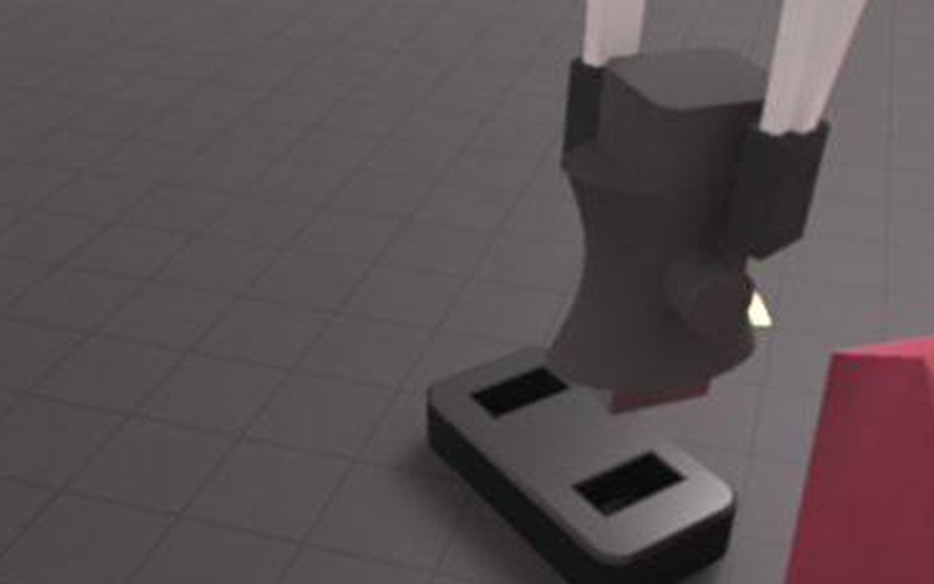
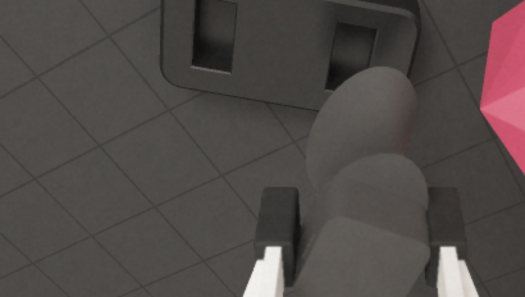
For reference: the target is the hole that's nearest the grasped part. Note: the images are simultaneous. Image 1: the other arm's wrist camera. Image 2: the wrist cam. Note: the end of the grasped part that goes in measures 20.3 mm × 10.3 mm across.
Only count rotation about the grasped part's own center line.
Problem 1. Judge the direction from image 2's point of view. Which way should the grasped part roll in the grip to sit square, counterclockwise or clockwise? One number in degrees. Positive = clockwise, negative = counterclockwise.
-23
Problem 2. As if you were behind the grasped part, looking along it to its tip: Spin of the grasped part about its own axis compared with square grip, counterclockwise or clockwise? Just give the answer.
Clockwise
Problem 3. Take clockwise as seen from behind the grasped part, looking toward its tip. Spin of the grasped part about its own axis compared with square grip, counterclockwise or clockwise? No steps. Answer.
Clockwise
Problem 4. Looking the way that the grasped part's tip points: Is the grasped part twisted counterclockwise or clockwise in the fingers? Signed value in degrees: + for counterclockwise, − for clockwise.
-23
